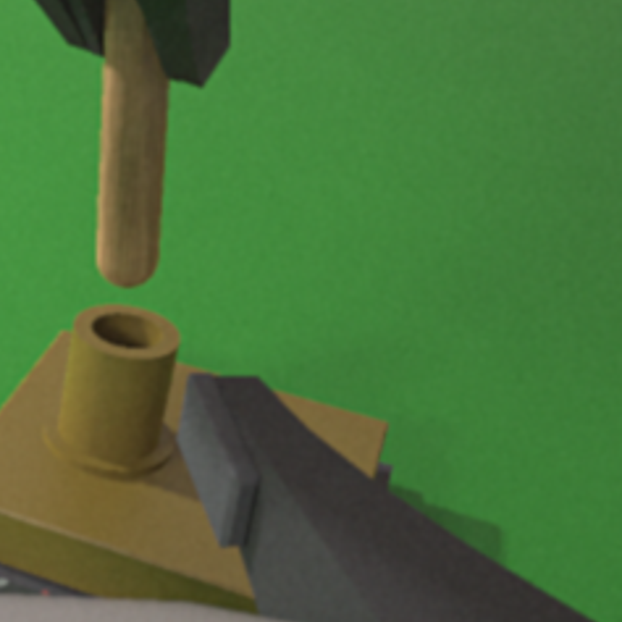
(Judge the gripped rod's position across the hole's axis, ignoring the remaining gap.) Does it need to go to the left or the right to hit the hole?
right
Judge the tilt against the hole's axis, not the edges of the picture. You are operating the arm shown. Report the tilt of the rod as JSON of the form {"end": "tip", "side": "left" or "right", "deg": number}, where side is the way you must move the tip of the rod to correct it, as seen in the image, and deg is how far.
{"end": "tip", "side": "left", "deg": 6}
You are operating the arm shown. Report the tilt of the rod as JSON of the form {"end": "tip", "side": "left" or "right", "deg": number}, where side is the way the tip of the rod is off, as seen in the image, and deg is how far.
{"end": "tip", "side": "right", "deg": 6}
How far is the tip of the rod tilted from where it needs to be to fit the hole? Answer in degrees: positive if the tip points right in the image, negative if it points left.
+6°
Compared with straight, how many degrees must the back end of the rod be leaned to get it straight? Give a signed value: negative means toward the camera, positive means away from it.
-4°
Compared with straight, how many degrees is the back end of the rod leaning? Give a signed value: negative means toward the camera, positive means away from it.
+4°
